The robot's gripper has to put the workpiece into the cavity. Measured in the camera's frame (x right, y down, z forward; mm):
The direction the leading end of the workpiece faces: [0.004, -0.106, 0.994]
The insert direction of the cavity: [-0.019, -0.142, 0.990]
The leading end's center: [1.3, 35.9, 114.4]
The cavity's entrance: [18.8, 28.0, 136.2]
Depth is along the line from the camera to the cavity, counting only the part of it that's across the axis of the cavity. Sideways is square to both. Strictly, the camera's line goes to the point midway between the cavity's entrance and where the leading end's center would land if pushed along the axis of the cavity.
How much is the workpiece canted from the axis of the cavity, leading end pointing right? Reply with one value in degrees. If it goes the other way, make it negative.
+1
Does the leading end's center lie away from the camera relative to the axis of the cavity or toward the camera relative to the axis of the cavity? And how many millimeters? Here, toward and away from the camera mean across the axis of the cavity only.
Away, 0.2 mm
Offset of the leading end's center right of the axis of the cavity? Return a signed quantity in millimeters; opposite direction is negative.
-18.6
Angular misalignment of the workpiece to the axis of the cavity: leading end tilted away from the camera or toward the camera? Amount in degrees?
Away, 2 degrees
